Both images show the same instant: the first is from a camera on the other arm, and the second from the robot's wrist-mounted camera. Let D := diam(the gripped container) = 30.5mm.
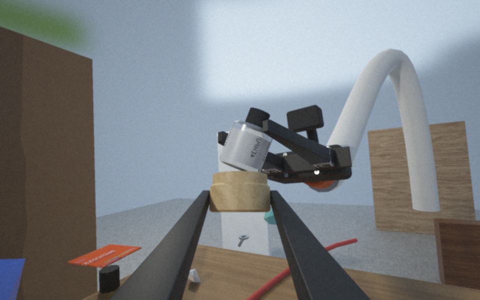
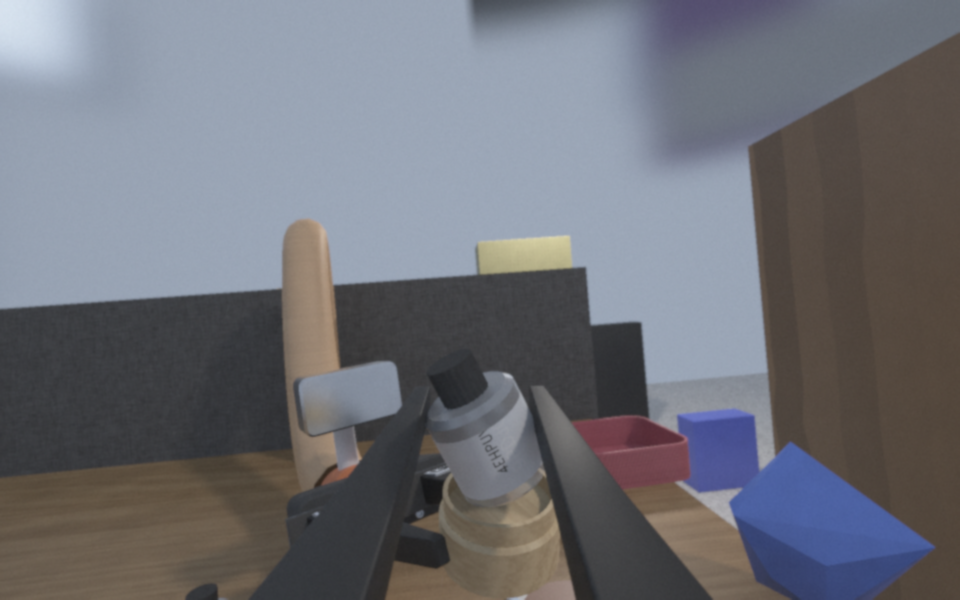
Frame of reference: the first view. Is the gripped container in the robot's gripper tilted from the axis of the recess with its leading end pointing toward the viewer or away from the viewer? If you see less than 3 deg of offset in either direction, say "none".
Away
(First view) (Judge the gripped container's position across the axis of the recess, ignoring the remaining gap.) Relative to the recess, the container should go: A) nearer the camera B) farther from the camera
A
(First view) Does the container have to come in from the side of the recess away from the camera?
Yes
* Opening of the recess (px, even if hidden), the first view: (240, 175)
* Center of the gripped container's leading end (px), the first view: (238, 168)
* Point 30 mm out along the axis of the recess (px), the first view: (240, 134)
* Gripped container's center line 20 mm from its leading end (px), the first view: (248, 141)
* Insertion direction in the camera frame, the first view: [0.00, 0.96, -0.27]
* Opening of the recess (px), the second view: (499, 487)
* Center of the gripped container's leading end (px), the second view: (508, 475)
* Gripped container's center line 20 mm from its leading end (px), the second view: (481, 423)
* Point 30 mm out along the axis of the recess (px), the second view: (500, 402)
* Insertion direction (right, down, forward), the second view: [0.00, 0.98, 0.20]
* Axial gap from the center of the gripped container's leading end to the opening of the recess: 5.9 mm
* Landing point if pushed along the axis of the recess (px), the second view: (508, 491)
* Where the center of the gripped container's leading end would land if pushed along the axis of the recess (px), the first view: (238, 176)
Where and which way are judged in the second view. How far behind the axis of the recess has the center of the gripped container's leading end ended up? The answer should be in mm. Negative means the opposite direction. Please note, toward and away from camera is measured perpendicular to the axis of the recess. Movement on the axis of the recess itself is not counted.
-1.9
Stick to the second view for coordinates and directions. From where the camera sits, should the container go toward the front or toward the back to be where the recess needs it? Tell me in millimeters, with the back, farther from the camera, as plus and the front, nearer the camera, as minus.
+1.9 mm
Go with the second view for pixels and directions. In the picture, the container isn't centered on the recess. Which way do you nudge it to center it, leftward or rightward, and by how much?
Leftward, 2.9 mm
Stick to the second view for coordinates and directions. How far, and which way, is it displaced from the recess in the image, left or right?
2.9 mm right
